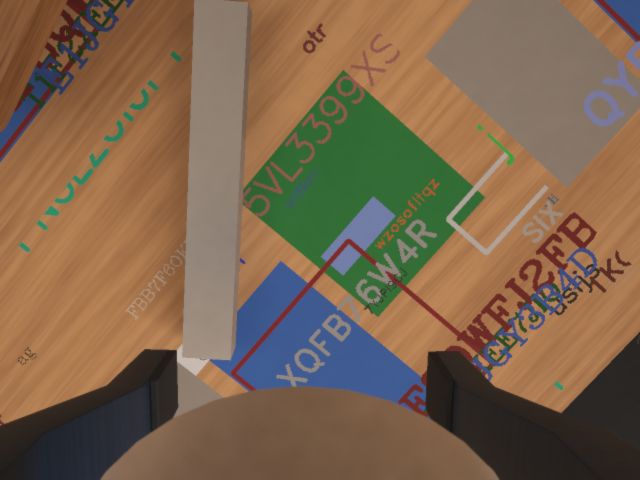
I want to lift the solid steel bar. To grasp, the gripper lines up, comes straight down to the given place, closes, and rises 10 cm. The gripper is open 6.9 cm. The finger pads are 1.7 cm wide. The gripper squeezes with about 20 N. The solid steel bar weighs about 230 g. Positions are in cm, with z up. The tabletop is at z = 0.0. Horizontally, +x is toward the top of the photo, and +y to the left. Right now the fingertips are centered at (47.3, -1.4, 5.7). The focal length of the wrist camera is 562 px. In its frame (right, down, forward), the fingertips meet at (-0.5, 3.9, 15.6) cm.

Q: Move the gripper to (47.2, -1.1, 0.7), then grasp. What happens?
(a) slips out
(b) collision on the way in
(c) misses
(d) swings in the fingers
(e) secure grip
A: b

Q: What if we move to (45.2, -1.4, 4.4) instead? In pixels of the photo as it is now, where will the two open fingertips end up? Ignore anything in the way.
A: (190, 427) and (415, 428)
